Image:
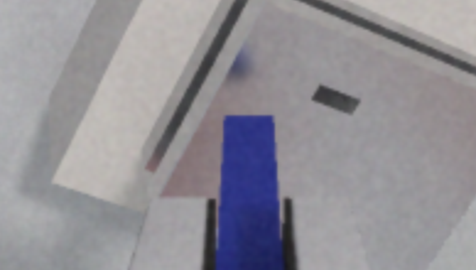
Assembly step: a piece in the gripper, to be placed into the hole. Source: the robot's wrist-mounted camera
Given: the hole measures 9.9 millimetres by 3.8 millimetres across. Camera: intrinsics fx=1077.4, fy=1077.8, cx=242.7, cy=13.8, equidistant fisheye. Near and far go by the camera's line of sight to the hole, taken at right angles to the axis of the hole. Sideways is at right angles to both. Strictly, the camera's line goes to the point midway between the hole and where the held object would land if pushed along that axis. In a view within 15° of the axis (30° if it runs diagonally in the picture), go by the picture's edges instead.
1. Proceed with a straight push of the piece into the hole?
No. Tilt the piece's back end 6 degrees right and 12 degrees away from the camera, pivoting on its tip. Roll it 27 degrees clockwise, as seen from its back end. Shift the piece 17 mm right and 10 mm away from the camera. Then slide it straight in.

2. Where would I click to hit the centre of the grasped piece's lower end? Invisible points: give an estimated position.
(248, 124)

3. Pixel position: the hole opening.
(336, 100)

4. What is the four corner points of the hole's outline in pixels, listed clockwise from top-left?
(319, 84), (360, 100), (351, 115), (310, 99)

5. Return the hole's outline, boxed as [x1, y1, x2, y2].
[310, 84, 360, 115]

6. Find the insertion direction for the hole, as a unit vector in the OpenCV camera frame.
[-0.18, -0.41, 0.90]

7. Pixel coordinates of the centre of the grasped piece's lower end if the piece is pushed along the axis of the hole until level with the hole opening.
(239, 97)
